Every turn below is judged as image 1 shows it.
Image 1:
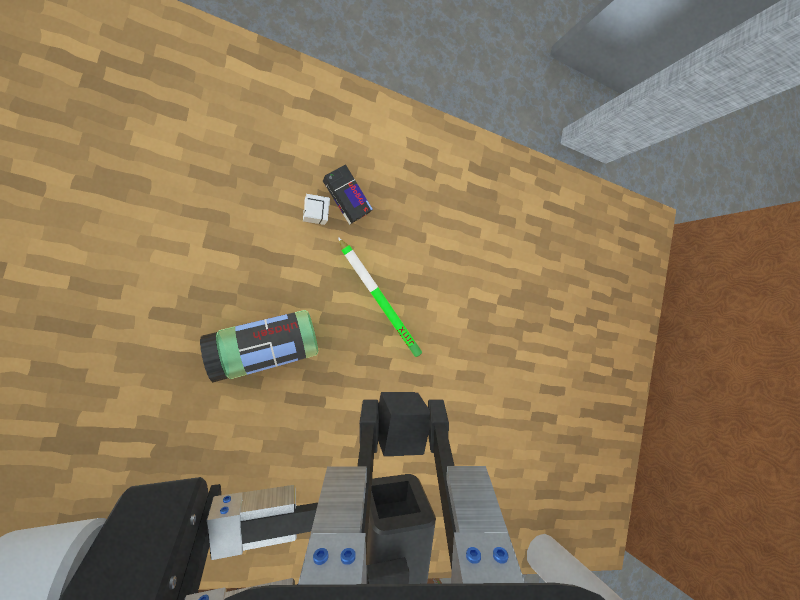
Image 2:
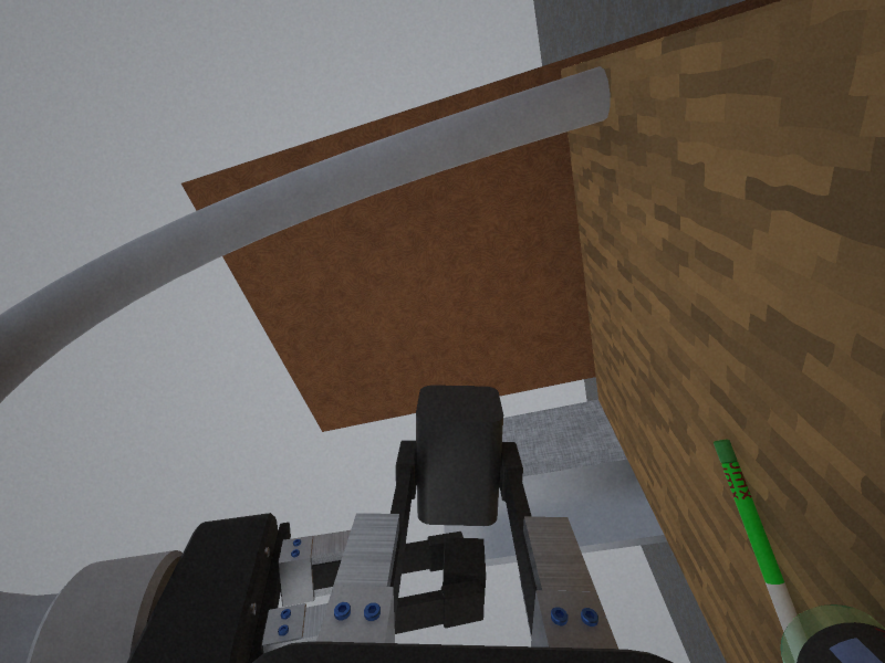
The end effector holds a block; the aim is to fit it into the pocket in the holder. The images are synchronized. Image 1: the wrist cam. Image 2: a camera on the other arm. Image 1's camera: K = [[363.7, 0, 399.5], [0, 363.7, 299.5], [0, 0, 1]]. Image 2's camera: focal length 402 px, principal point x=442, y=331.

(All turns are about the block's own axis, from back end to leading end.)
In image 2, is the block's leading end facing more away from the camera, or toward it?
toward
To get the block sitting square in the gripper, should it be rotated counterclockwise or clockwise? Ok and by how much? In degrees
clockwise, 16 degrees
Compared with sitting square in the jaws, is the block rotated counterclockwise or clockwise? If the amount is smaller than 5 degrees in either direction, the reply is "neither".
counterclockwise
